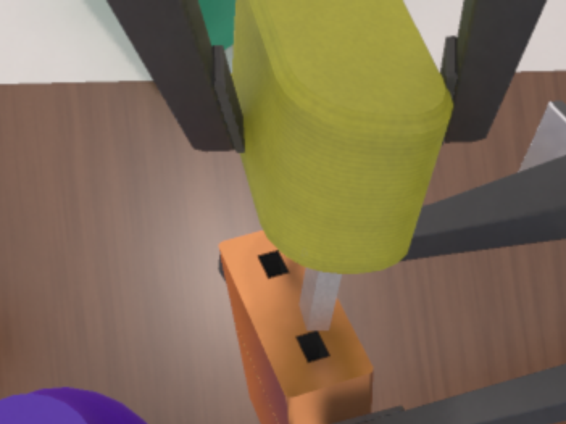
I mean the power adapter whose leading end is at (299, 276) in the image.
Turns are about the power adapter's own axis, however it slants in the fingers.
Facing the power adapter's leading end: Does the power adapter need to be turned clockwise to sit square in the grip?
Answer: no
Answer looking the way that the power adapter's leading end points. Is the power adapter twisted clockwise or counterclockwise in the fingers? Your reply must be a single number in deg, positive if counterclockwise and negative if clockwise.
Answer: 13.7
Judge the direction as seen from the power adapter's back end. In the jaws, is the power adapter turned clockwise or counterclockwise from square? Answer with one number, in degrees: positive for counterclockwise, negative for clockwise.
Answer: 13.7
